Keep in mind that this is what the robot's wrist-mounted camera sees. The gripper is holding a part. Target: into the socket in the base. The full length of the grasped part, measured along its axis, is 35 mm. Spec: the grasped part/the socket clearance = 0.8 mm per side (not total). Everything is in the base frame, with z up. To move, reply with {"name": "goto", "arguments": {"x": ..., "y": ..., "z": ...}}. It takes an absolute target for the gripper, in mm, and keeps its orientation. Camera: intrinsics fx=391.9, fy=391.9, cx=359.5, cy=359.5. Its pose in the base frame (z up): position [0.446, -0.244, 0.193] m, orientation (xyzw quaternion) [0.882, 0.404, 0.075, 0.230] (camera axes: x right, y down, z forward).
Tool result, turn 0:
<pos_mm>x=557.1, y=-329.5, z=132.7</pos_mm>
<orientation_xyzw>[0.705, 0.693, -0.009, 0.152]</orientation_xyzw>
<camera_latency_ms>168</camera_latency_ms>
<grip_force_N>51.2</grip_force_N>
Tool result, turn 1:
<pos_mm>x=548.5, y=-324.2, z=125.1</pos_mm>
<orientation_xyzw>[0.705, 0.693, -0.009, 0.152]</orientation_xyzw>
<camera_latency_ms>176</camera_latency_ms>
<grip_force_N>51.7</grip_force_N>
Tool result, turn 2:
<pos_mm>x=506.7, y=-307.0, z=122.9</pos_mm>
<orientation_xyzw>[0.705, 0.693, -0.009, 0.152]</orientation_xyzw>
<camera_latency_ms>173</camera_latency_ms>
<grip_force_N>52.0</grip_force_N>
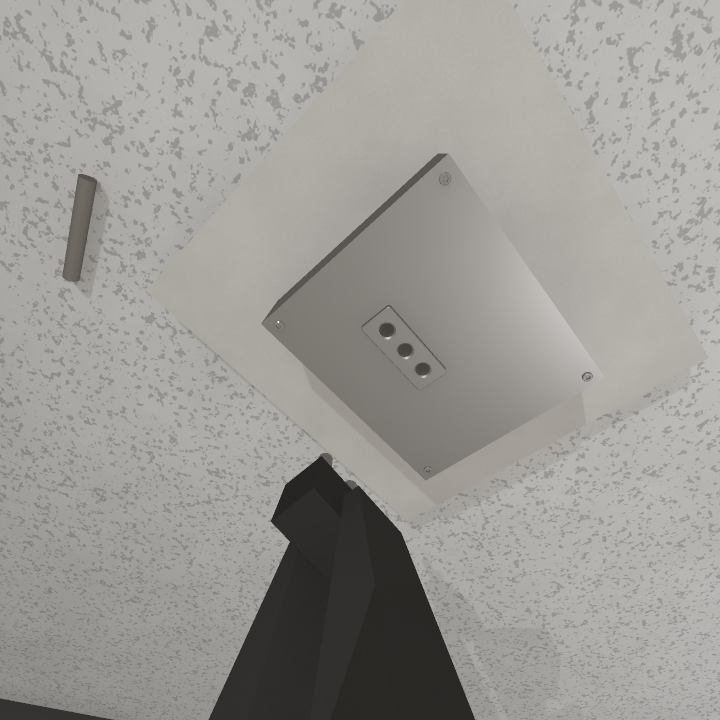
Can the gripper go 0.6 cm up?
{"name": "goto", "arguments": {"x": 506.7, "y": -307.0, "z": 128.9}}
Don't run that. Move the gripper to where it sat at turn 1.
{"name": "goto", "arguments": {"x": 548.5, "y": -324.2, "z": 125.1}}
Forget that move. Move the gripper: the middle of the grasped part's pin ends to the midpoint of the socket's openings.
{"name": "goto", "arguments": {"x": 503.6, "y": -278.6, "z": 66.9}}
